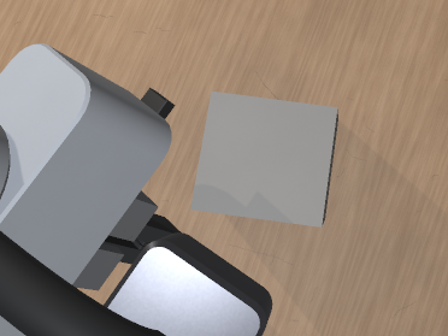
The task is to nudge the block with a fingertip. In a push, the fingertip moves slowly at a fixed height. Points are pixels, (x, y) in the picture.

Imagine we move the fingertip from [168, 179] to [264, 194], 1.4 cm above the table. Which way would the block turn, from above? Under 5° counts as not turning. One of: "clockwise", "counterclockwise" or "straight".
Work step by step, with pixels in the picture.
In the picture, it goes mostly right.
The center of mass is at [272, 159].
The push's line passes below the center of mass.
Pushing right, below the center of mass, turns it counterclockwise.
Answer: counterclockwise
